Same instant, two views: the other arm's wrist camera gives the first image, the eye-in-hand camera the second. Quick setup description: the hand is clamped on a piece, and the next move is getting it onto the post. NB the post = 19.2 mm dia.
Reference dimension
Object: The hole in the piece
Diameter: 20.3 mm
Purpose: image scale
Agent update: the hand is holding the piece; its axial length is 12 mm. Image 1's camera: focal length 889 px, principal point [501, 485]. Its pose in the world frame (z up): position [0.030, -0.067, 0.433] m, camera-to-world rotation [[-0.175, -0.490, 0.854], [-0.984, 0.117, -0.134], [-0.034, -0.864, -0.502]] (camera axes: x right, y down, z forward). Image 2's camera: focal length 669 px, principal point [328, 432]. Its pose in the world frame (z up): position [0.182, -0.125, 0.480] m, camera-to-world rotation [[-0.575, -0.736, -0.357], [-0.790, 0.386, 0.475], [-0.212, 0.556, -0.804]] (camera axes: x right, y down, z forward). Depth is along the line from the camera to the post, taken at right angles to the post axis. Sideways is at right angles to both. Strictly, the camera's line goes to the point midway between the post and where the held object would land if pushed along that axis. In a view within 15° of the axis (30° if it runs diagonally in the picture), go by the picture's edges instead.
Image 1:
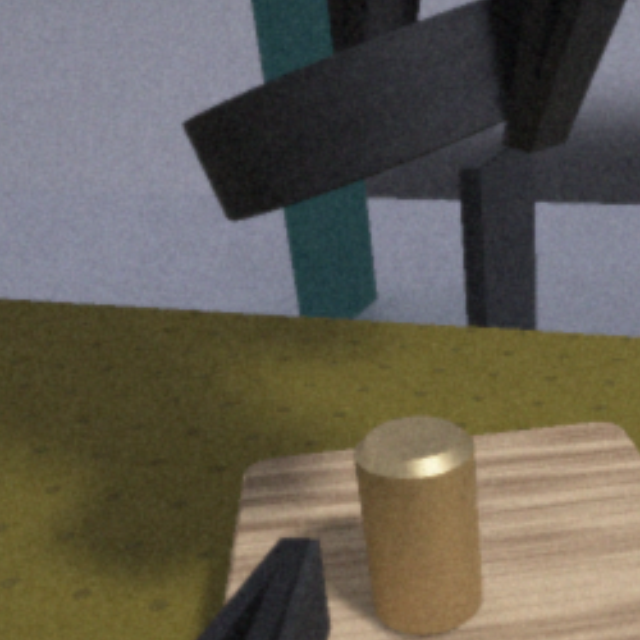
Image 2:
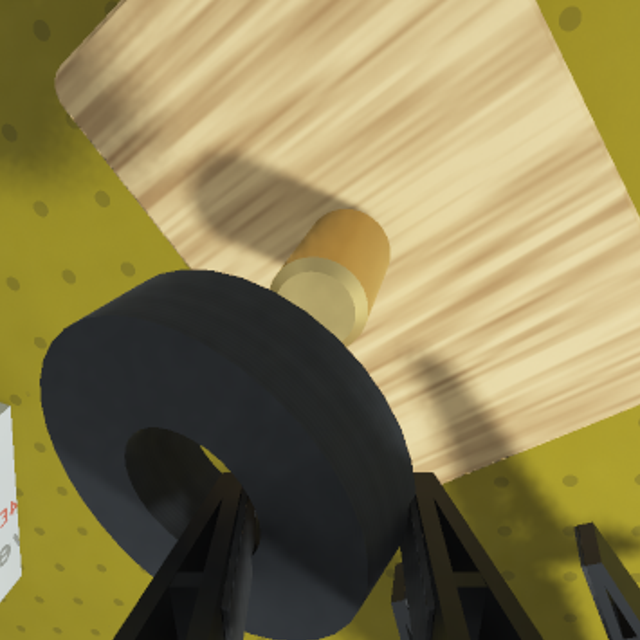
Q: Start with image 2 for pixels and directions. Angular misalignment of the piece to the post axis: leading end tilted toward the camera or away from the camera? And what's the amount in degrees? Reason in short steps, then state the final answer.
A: If it were straight, the piece would be seen about 40° from end-on
It's seen about 53° from end-on
Its tail end leans 53 - 40 = 13° away from the camera, so its leading end points toward the camera
Answer: Toward, 13°

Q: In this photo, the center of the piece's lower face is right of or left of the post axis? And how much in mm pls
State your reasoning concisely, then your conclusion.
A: Leading end at [249, 440], post at [315, 311]
Gap along the axis ≈ 42.6 mm
Pushed straight on, it lands at [320, 309]
Its miss has a component of 4.1 px right
Scale that way ≈ 5.47 px/mm
Offset = 4.1 / 5.47 = 0.7 mm
Answer: Right, 0.7 mm

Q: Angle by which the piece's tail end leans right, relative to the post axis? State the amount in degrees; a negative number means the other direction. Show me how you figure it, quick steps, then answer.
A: Leading end at [249, 440]
10 mm back along its center line: [202, 486]
If it were straight, that would be at [224, 487]
The difference has a component of 19.7 px left
At about 8.31 px/mm, that's 19.7 / 8.31 = 2.4 mm
Its tail end leans asin(2.4 / 10) = 14° that way, so its leading end points right
Answer: -14

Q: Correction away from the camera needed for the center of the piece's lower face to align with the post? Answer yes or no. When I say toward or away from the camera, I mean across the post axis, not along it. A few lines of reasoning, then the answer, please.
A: Image 2: leading end at [249, 440], post at [315, 311]
Image 1: leading end at [395, 153], post at [413, 437]
Let g be the gap along the axis, d the offset away from image 2's camera, and s the offset to the right in image 2
s ≈ 0.8 mm
In image 2 it looks 18.9 mm out along the axis: 0.46 g + 0.89 d - 0.01 s = 18.9
In image 1 it looks 38.0 mm out along the axis: 0.89 g - 0.22 d - 0.39 s = 38.0
Solving: g = 42.8 mm, d = -0.9 mm
Answer: Yes
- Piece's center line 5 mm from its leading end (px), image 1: [381, 115]
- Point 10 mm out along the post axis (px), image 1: [407, 378]
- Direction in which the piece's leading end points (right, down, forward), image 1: [0.34, 0.85, 0.41]
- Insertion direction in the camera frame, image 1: [0.03, 0.86, 0.50]
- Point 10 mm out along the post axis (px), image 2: [301, 335]
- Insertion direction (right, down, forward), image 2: [0.21, -0.56, 0.80]
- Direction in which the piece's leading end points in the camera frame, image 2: [0.50, -0.55, 0.67]
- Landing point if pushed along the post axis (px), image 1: [421, 437]

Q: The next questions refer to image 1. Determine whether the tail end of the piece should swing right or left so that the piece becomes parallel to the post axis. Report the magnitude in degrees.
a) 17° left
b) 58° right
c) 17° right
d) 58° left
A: c
